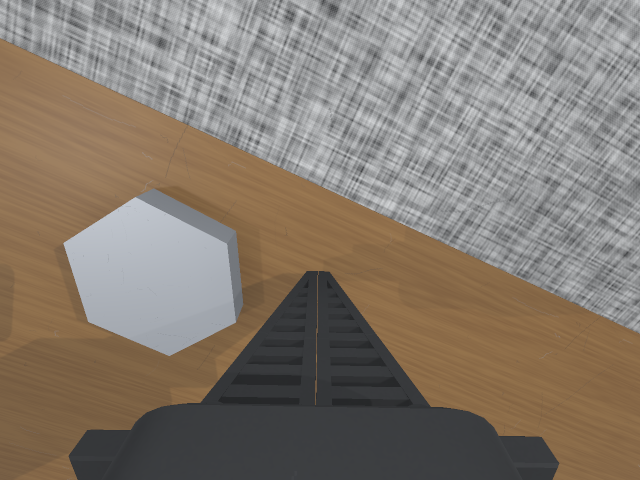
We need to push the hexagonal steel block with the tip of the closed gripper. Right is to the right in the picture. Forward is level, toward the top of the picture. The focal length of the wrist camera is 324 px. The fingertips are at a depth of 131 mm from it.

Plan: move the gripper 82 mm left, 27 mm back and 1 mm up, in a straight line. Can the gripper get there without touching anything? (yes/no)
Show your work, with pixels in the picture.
Path of the gripper's tip: (317, 282) to (128, 338)
Height above the table: 9 mm to 10 mm
After 30 mm, a finger hits the hexagonal steel block at (235, 318).
Answer: no
